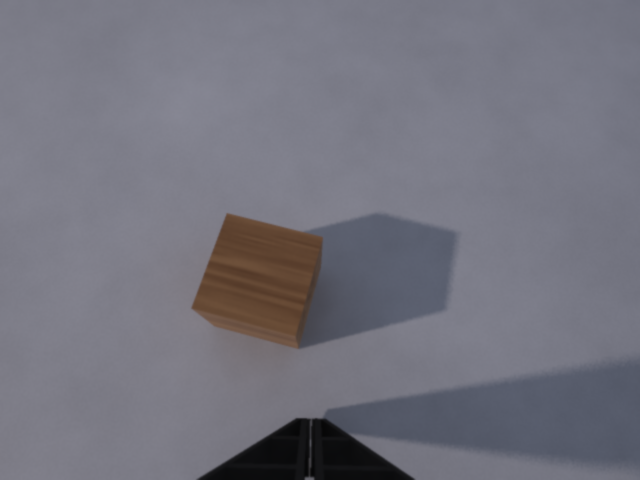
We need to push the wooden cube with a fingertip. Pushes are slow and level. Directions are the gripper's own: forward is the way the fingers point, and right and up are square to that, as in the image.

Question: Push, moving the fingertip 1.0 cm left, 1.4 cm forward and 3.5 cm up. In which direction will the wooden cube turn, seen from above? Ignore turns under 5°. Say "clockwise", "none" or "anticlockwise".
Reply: anticlockwise

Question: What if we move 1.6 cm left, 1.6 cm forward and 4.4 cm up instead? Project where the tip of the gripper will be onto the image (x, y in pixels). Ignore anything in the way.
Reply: (268, 279)
